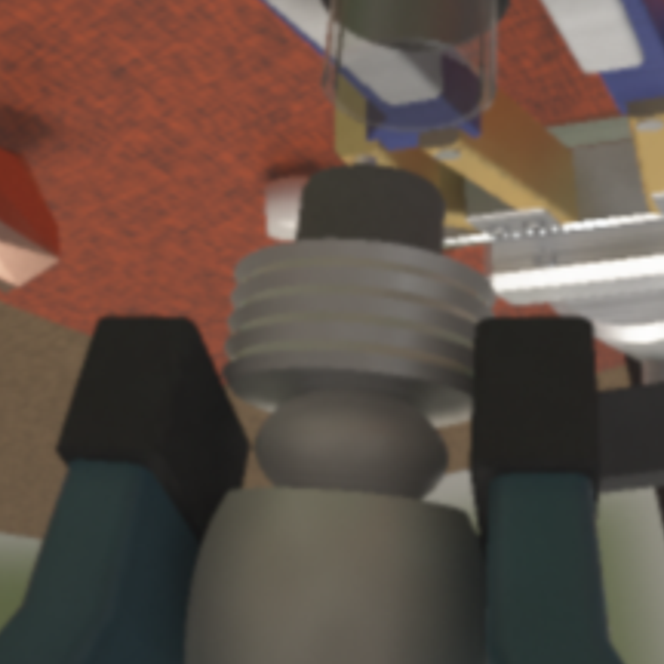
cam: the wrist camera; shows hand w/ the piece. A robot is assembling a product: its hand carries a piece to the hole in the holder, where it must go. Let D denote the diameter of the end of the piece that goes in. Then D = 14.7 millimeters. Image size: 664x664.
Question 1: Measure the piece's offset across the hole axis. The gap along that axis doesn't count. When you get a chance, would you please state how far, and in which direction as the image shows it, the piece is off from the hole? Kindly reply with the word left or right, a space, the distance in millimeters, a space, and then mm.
left 3 mm

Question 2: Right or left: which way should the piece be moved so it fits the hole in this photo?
right

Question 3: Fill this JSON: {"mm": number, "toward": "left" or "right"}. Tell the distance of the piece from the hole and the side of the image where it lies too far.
{"mm": 3, "toward": "left"}

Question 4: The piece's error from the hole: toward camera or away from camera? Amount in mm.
Away from camera, 6 mm.

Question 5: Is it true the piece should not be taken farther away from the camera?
Yes

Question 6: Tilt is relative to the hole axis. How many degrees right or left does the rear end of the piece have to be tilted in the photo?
2° right.

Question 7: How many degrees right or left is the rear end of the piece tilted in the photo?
2° left.

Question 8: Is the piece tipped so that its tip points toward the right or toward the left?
Its tip points toward the right.
